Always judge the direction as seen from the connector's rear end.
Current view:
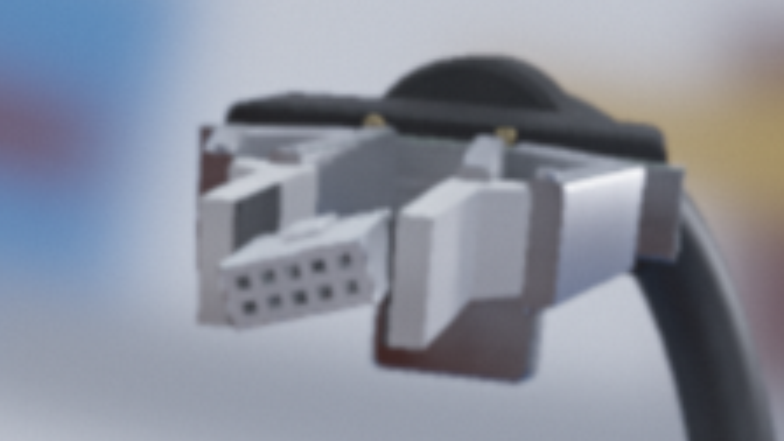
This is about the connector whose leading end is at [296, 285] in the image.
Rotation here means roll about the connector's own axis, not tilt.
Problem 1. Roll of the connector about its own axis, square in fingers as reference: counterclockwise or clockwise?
clockwise

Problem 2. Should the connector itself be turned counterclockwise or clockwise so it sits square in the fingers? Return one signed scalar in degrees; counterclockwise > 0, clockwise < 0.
16.7
